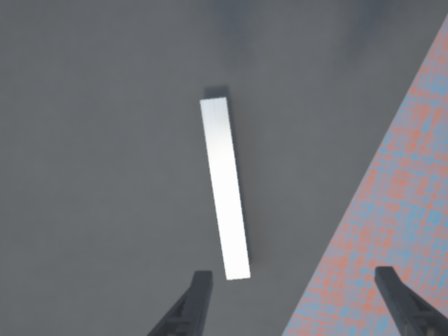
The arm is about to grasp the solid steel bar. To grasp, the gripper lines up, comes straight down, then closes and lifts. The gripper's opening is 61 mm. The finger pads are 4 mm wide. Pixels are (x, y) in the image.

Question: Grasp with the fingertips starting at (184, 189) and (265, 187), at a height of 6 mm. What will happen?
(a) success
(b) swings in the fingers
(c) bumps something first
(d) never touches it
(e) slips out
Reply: a
